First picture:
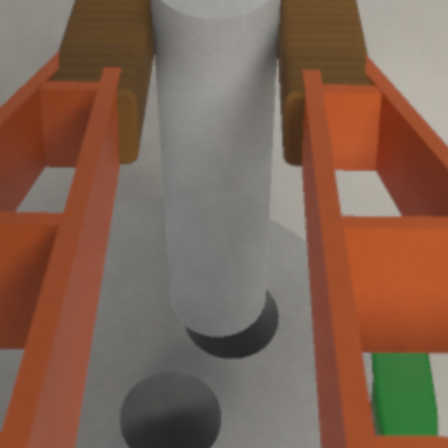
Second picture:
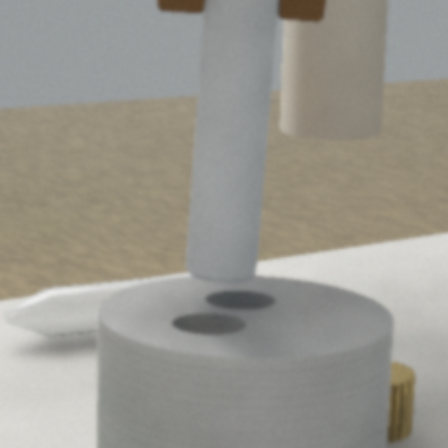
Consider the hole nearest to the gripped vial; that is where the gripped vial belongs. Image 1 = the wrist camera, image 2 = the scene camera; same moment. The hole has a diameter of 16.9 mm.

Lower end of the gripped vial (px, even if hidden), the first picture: [218, 297]
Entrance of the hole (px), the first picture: [231, 315]
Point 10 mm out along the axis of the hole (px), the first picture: [233, 286]
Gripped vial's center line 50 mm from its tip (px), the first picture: [216, 102]
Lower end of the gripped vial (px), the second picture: [220, 274]
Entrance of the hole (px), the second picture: [209, 323]
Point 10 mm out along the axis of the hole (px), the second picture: [210, 281]
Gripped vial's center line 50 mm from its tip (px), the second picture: [237, 53]
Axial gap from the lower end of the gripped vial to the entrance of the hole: 11 mm
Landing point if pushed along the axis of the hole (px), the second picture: [219, 320]
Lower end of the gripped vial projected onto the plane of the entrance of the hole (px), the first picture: [215, 329]
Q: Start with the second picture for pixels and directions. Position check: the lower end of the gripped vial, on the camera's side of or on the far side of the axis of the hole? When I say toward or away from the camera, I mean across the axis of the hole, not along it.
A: Far side
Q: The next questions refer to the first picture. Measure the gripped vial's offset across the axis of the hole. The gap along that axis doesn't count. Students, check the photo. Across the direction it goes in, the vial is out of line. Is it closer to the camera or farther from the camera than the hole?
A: Closer
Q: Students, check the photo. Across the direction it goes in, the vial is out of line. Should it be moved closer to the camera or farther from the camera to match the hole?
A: Farther
